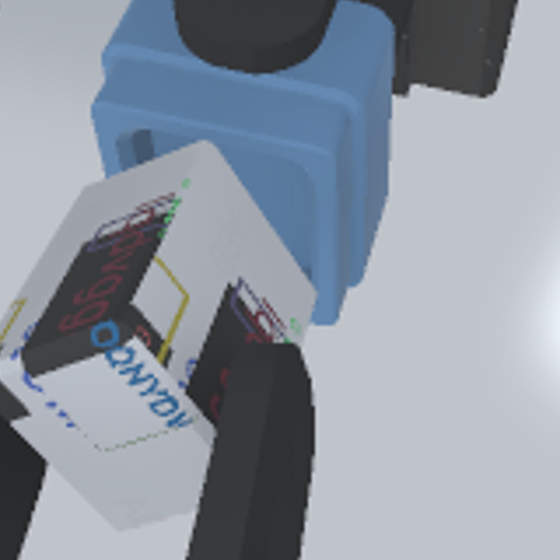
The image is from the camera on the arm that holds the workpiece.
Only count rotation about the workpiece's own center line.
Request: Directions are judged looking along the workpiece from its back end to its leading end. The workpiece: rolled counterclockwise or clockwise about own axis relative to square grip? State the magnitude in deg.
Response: 21° counterclockwise
